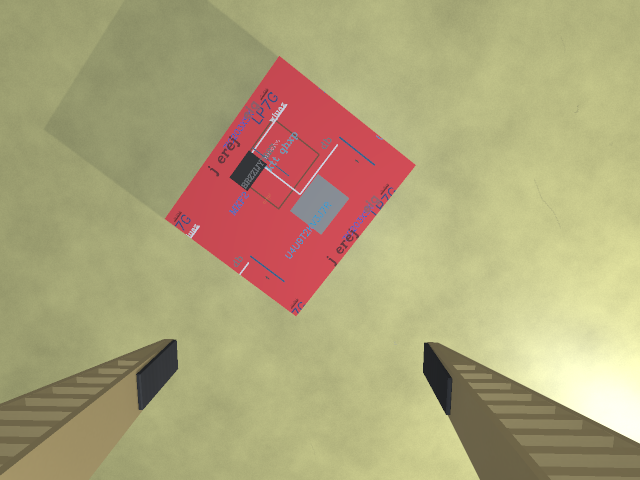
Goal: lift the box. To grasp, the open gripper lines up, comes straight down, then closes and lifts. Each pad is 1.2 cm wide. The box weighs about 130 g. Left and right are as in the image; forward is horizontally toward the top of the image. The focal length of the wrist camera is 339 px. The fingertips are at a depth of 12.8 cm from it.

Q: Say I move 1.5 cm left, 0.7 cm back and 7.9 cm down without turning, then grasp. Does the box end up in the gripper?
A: No.
